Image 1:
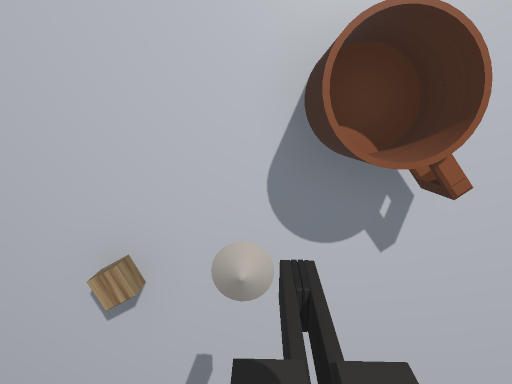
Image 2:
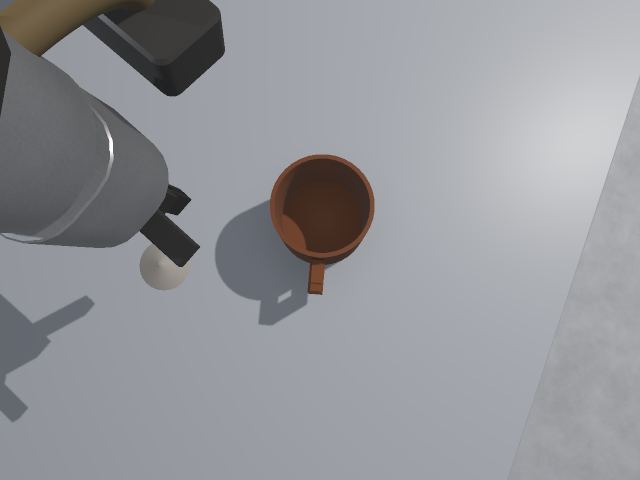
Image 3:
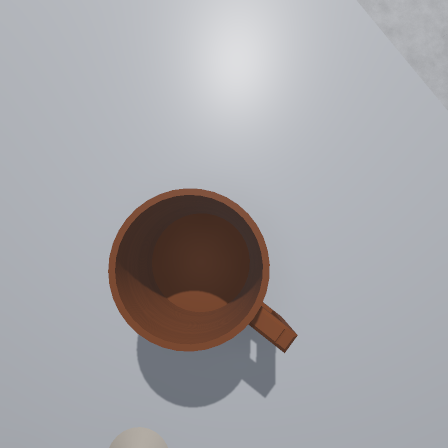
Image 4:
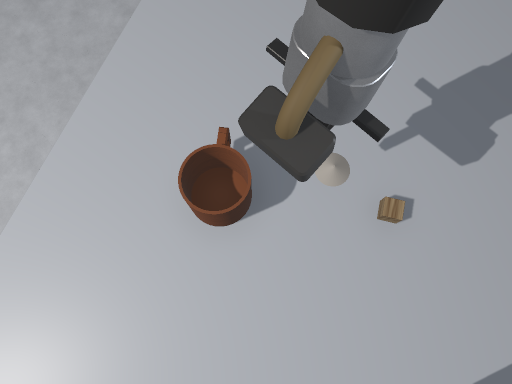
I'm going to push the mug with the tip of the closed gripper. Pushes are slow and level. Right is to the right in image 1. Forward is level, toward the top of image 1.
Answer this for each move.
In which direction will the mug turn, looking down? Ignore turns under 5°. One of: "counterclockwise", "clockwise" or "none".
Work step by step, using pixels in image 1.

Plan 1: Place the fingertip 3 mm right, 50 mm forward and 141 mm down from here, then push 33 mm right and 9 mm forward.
Center of mass: (383, 102)
Path: (282, 125) to (331, 111)
Looking along the push, its line passes 3 mm left of the center of mass.
That leaves almost no lever to turn it.
Answer: none
